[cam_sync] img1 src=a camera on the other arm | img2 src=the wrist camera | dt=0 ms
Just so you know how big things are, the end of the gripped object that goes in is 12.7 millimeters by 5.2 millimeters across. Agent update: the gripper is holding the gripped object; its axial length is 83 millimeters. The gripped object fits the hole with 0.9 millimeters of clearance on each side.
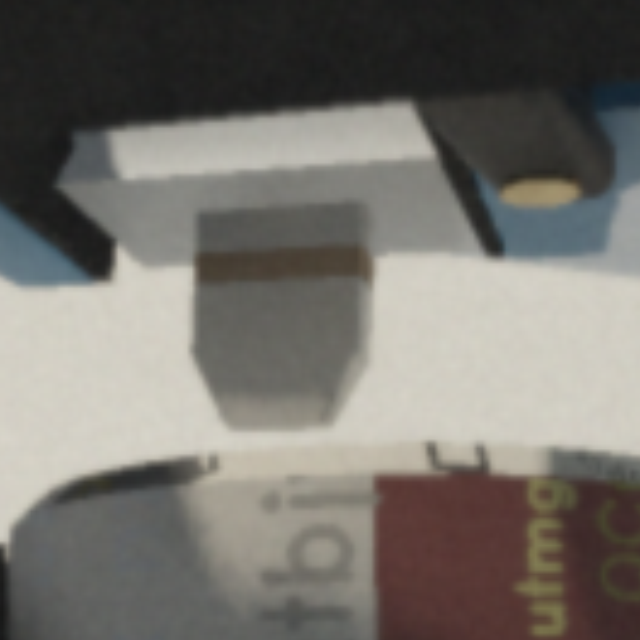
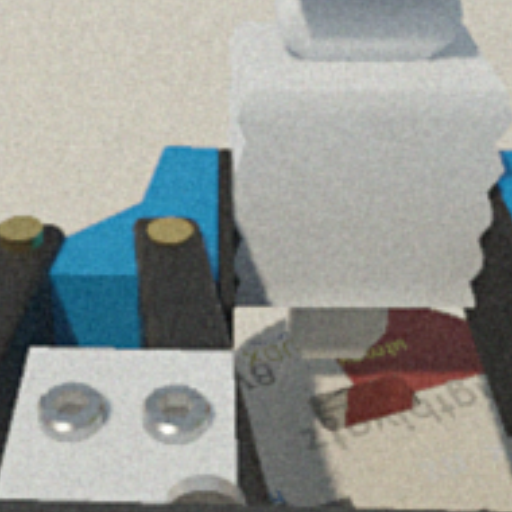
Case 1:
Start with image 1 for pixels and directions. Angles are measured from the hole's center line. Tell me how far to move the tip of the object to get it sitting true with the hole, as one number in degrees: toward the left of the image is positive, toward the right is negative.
-2°

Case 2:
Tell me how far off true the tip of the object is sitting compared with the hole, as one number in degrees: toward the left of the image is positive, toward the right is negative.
2°

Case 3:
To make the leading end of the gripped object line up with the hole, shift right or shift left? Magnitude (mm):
Right, 3.7 mm

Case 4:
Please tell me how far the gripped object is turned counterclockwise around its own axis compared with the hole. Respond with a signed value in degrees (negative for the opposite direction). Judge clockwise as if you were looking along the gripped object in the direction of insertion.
-18

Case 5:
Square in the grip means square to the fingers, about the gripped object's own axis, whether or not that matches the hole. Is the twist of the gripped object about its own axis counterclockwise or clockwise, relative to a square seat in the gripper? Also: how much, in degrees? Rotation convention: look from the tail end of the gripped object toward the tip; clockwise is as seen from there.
Counterclockwise, 2°

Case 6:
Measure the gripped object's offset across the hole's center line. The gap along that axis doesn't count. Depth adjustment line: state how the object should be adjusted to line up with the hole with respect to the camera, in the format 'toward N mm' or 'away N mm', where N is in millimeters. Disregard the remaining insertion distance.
toward 3.6 mm

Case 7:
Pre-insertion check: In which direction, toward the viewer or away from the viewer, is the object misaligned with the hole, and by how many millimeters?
Away from the viewer, 3.6 mm
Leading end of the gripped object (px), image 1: (277, 426)
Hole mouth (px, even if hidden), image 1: (330, 512)
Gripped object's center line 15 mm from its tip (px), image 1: (285, 227)
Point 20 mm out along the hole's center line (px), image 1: (329, 236)
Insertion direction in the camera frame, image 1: [-0.01, 0.99, -0.10]
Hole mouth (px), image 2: (364, 402)
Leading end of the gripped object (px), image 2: (331, 350)
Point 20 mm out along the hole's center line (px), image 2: (373, 286)
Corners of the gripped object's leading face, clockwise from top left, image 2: (301, 343), (357, 343), (361, 358), (304, 358)
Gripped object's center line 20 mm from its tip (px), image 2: (344, 227)
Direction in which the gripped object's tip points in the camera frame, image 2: [0.01, 0.85, 0.53]
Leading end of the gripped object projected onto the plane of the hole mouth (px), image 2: (329, 388)
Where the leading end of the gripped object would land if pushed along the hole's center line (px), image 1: (277, 520)
